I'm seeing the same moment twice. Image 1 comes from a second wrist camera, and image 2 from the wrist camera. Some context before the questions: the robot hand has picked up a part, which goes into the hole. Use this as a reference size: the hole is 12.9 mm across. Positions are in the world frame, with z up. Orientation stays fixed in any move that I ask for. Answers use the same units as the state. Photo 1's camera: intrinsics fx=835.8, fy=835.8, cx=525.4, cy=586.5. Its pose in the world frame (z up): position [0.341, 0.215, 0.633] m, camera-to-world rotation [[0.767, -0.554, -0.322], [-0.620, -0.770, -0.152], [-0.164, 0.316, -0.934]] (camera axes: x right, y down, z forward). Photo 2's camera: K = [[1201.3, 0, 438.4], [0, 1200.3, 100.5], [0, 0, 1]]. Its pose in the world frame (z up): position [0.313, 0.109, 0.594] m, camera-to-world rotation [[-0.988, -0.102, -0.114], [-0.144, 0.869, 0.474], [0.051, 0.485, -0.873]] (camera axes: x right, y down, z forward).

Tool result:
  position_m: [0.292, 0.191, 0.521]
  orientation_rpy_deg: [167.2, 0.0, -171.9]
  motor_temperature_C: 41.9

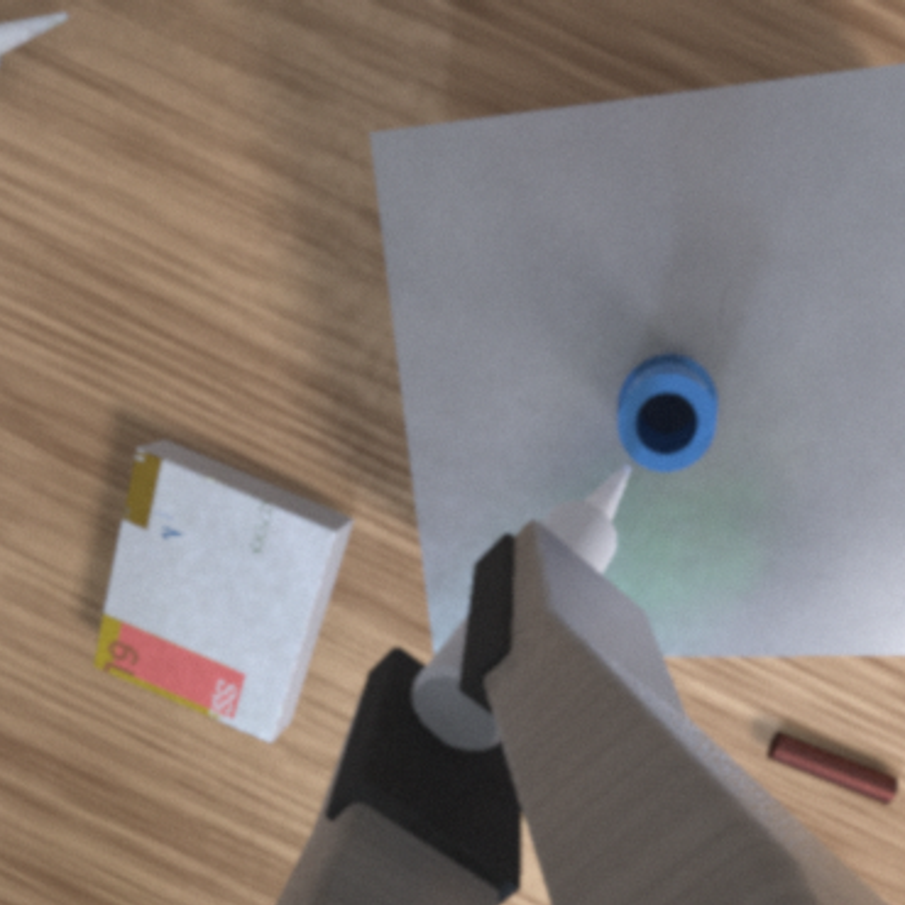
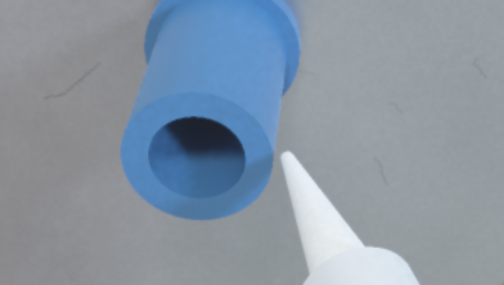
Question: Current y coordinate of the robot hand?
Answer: 0.191
